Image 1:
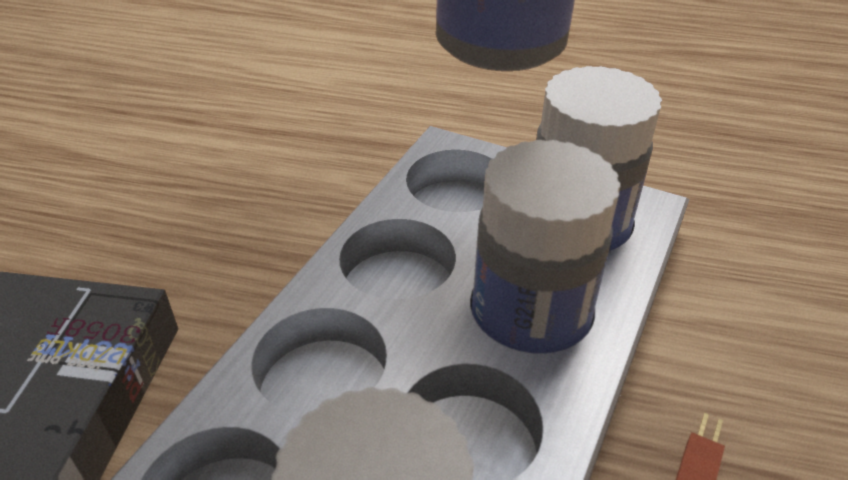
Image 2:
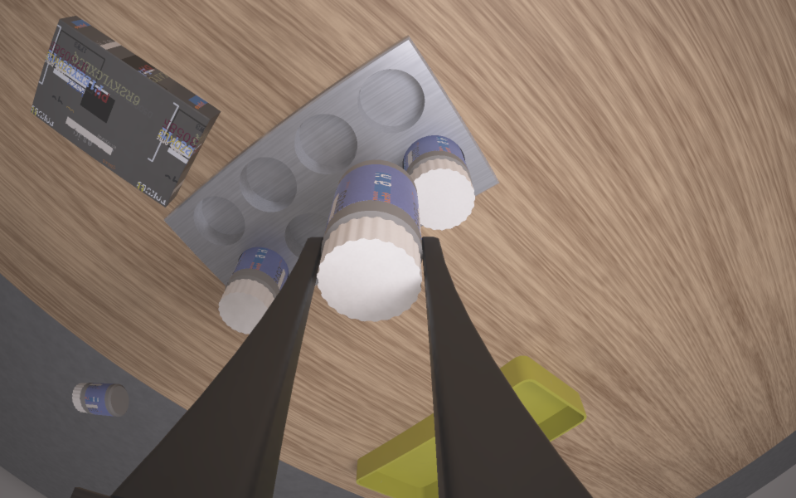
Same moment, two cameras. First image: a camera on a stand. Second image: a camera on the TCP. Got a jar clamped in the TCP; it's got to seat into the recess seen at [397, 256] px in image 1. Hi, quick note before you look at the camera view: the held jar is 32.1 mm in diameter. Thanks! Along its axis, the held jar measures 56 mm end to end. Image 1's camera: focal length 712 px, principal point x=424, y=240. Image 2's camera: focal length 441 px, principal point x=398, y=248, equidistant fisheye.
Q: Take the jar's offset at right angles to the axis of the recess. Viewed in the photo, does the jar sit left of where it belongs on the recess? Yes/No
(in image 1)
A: No
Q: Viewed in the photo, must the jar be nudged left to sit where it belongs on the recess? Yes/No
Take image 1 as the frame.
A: Yes
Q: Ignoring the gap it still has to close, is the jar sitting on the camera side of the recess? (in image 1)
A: No
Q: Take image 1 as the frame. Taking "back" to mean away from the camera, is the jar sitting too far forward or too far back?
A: too far back
